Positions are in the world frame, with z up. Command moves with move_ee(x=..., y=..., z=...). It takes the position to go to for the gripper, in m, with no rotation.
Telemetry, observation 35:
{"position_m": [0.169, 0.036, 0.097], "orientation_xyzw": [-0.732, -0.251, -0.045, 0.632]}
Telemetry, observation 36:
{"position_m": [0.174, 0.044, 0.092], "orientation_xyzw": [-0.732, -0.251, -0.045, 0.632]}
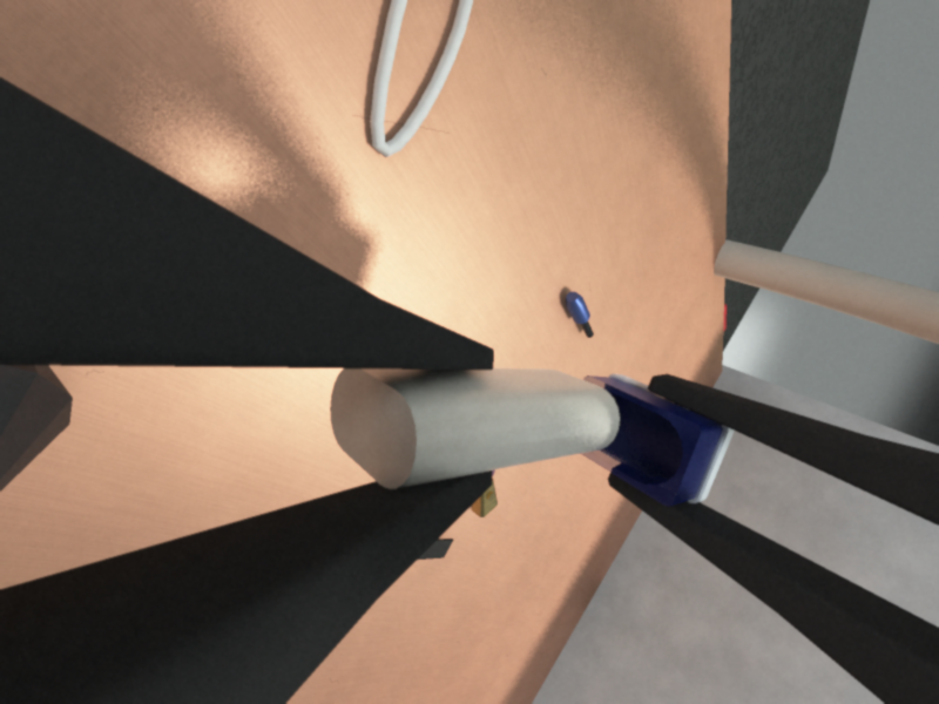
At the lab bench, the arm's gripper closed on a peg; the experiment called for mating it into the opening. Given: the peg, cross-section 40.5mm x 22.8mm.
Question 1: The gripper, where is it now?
[0.174, 0.044, 0.092]

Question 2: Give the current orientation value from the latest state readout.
[-0.732, -0.251, -0.045, 0.632]

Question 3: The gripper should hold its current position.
move_ee(x=0.174, y=0.044, z=0.092)

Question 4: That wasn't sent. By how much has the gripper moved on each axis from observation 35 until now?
[0.005, 0.008, -0.005]
